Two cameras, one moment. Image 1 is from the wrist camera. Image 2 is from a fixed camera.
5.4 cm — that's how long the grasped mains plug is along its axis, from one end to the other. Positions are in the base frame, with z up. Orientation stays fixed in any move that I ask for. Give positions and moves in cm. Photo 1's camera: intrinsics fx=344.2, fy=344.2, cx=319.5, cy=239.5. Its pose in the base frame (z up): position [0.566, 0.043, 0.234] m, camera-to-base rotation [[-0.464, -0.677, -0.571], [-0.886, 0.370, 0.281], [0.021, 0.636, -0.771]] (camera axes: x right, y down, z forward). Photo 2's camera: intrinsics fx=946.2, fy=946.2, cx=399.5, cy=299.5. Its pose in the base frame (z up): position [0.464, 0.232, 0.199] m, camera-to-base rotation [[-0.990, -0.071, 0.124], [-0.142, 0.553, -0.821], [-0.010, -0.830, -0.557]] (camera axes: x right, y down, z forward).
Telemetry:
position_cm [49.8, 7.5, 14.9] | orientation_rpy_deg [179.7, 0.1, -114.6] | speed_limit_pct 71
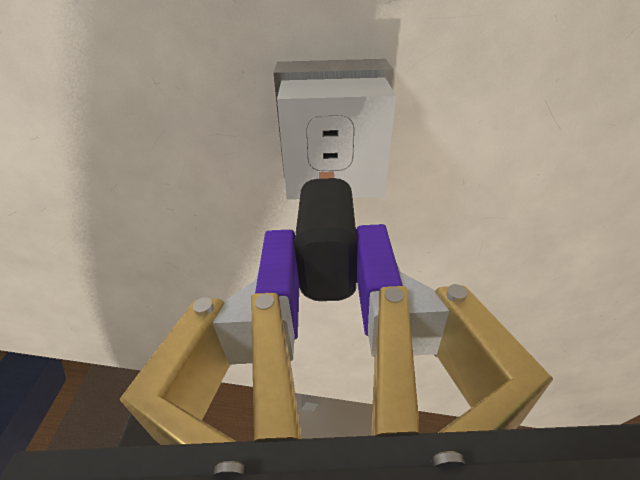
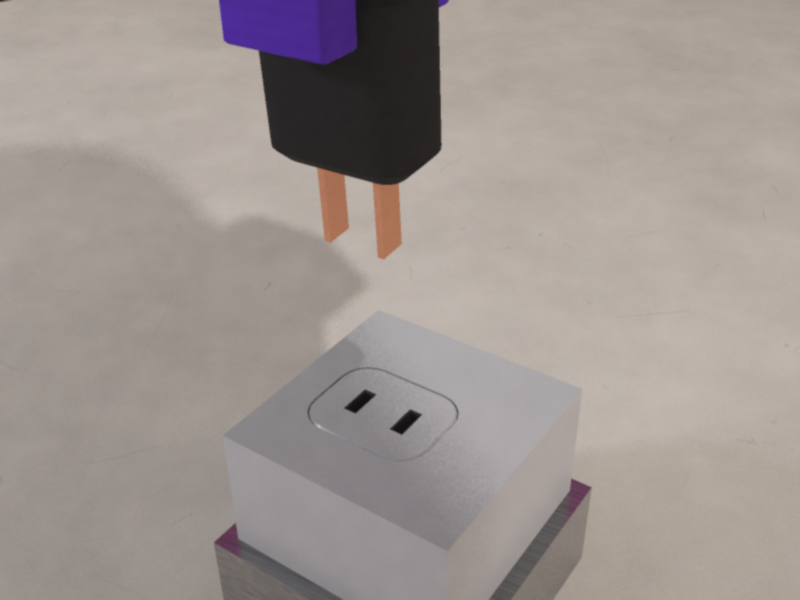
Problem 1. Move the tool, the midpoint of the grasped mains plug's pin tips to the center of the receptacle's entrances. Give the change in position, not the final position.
[-0.3, -0.2, -4.5]
